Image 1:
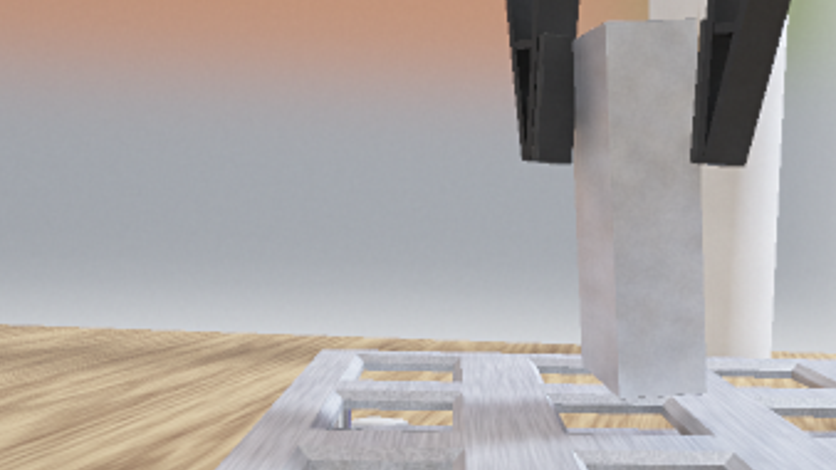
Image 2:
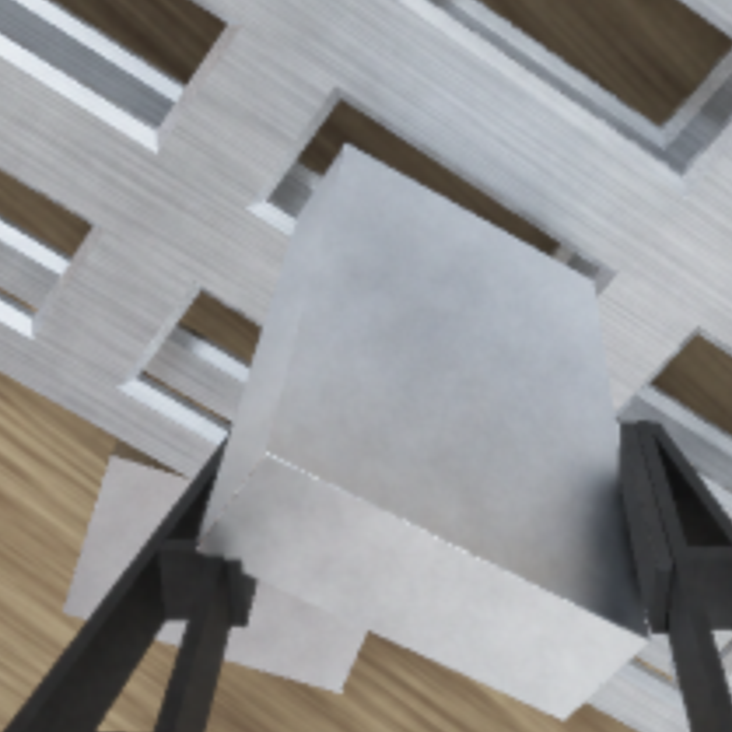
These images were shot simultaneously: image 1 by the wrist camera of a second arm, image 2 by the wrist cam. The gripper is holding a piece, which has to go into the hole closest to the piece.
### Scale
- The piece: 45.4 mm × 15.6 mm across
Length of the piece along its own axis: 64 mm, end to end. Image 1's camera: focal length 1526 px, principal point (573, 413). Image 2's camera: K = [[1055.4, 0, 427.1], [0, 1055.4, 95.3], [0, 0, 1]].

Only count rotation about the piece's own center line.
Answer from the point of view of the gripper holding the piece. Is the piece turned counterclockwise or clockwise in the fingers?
clockwise

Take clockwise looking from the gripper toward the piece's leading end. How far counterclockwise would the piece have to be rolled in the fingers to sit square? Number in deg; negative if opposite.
32

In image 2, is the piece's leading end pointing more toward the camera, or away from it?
away

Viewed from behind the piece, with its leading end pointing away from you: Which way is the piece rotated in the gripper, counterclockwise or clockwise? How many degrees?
32 deg clockwise
